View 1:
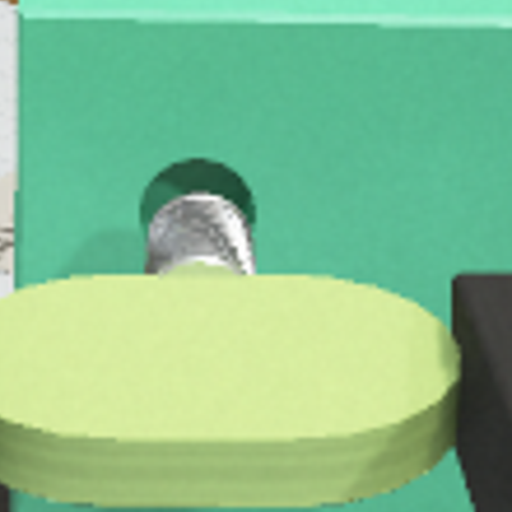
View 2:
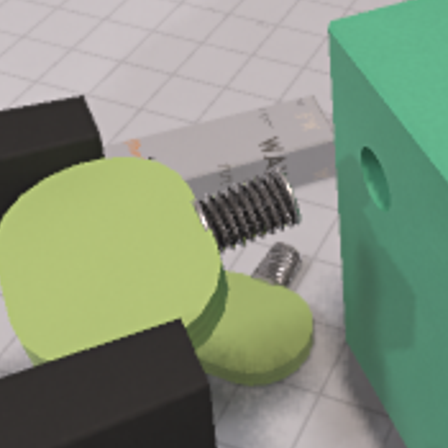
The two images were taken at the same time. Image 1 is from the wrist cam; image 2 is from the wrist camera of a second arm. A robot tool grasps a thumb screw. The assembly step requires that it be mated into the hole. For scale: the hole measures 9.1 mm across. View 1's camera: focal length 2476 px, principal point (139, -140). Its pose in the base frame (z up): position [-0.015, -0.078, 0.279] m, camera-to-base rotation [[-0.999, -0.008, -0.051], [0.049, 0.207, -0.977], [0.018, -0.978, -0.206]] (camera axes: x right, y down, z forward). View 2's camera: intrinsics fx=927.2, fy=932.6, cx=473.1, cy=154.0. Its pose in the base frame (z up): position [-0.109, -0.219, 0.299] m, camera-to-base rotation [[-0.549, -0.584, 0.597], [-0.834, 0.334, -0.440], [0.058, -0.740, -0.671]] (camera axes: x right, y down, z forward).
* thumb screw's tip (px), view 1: (199, 240)
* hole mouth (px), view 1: (197, 214)
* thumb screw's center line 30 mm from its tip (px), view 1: (203, 442)
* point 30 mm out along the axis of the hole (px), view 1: (205, 370)
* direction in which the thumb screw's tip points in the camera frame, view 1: [0.02, -0.27, 0.96]
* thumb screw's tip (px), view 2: (289, 195)
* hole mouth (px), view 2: (375, 179)
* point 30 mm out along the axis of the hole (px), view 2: (149, 258)
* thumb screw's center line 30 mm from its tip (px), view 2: (44, 289)
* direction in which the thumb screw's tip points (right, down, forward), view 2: [0.87, -0.34, 0.36]
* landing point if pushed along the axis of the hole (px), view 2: (374, 166)
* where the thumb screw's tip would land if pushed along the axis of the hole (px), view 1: (197, 186)
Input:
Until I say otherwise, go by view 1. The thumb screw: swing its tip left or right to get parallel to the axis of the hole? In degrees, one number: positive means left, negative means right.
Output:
1
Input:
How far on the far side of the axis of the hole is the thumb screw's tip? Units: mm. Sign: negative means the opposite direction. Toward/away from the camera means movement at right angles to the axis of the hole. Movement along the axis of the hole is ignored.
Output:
-2.3
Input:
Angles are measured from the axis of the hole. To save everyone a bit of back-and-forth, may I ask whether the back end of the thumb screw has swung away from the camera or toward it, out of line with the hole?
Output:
Away
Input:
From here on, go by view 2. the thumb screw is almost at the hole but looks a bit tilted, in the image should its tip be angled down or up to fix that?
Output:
its tip should be angled down.
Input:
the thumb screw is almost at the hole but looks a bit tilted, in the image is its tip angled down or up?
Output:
its tip is angled up.
